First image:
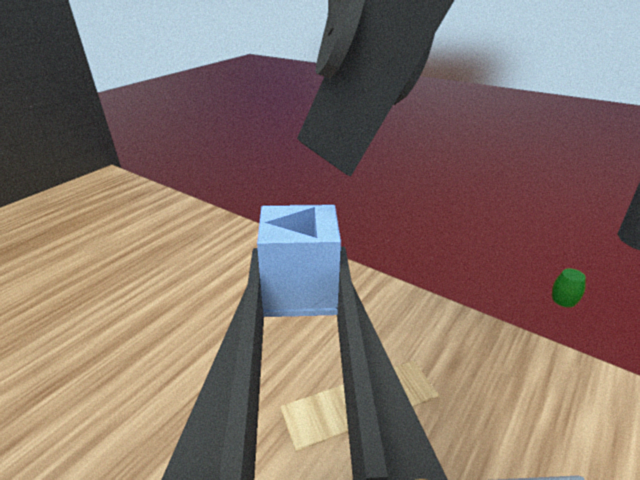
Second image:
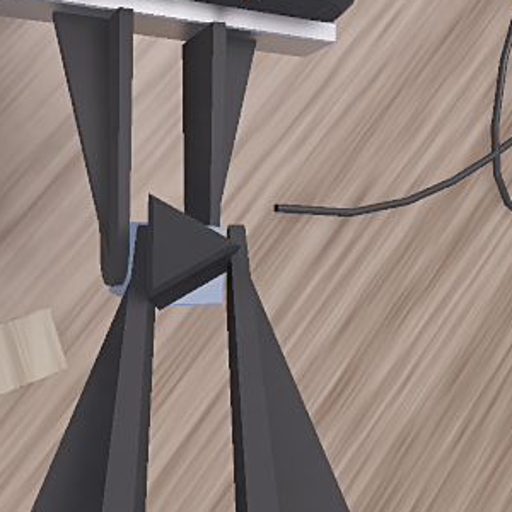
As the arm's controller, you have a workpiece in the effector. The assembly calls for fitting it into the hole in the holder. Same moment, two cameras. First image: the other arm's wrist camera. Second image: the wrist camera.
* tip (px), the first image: (330, 153)
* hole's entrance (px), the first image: (298, 221)
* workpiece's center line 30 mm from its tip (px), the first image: (392, 36)
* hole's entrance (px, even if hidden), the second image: (183, 266)
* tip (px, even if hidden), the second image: (182, 272)
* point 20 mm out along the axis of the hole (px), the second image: (218, 276)
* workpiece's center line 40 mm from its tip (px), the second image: (179, 248)
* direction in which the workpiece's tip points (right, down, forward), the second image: [-0.04, 0.16, 0.99]
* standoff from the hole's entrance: 20 mm
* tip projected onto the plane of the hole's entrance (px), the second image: (151, 262)
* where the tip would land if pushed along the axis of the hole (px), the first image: (328, 222)
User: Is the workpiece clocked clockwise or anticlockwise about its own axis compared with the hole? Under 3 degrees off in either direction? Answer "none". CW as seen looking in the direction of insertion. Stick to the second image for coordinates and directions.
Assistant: none
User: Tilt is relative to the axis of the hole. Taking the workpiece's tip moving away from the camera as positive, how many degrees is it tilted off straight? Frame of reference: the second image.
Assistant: 24°
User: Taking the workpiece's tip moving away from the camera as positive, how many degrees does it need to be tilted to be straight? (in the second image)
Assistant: -24°
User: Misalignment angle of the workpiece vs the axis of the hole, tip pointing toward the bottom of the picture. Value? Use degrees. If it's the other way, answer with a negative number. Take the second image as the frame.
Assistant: 5
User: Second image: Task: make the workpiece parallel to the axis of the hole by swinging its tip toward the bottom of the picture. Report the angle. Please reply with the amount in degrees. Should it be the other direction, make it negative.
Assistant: -5
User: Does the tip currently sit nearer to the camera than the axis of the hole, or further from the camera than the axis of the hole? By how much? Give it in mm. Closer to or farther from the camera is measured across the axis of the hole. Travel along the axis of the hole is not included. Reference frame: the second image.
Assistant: nearer, 8 mm
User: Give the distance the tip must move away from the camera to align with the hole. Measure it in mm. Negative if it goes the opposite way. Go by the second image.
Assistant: 8
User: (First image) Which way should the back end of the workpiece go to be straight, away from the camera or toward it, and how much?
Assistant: Away from the camera, 11 degrees.
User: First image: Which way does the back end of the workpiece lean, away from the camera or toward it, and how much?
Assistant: Toward the camera, 11 degrees.
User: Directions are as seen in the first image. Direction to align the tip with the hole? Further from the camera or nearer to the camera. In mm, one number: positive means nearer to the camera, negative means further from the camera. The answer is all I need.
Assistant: 0
